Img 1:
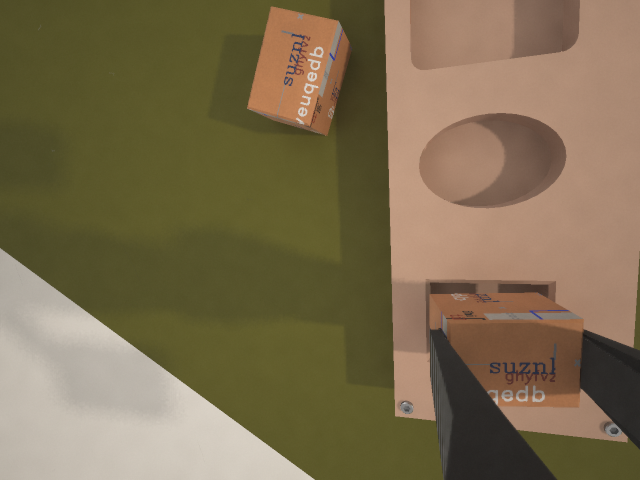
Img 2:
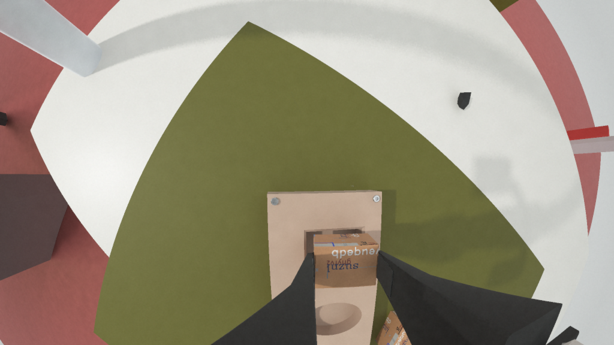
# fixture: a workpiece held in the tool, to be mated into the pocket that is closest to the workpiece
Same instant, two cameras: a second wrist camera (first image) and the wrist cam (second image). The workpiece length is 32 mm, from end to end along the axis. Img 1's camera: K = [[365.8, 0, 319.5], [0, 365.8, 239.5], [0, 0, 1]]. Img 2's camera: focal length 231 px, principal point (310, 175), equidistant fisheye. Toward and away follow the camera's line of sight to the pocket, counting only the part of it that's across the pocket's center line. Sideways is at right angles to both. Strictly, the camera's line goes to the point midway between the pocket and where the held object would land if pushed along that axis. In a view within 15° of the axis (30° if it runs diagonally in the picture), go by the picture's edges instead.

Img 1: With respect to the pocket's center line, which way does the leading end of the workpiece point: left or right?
left

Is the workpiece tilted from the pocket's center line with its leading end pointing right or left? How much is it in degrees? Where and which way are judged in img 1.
left, 8.5 deg
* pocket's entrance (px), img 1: (487, 323)
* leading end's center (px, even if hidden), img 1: (481, 328)
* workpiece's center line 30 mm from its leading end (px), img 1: (511, 361)
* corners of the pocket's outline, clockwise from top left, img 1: (430, 283), (550, 285), (547, 366), (431, 358)
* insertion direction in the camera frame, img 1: [0.26, -0.14, 0.95]
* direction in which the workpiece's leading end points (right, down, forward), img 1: [0.11, -0.13, 0.99]
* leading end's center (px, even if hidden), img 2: (340, 252)
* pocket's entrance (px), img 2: (335, 251)
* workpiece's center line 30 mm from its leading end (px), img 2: (346, 266)
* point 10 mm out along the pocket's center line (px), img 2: (338, 255)
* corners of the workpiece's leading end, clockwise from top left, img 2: (314, 235), (366, 234), (364, 267), (314, 269)
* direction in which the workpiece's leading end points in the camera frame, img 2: [0.00, 0.00, 1.00]
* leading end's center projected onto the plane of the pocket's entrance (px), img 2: (338, 250)
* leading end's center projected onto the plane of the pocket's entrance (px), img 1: (480, 324)
